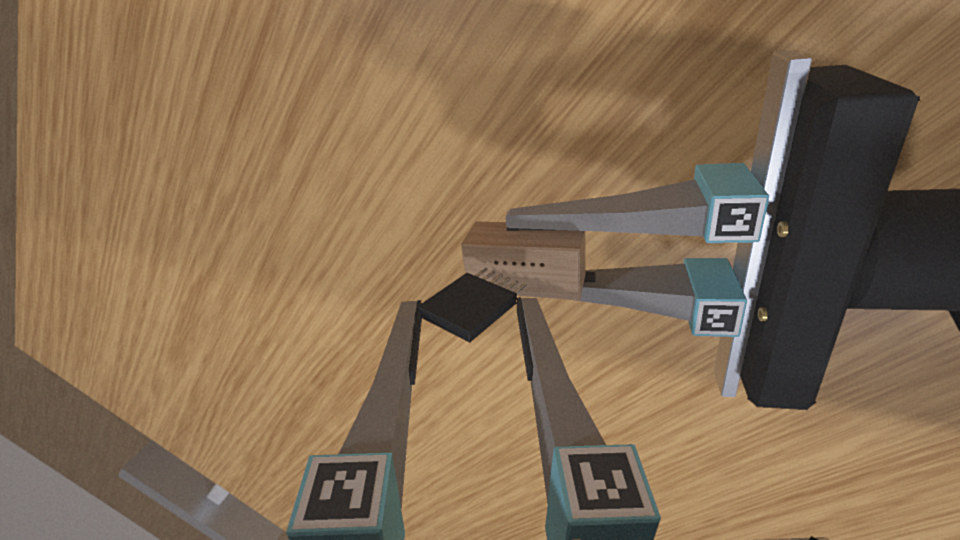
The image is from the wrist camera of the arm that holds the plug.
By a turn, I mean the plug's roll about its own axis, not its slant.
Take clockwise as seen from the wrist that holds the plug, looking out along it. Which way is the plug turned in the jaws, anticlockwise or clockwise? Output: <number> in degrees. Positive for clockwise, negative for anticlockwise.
0
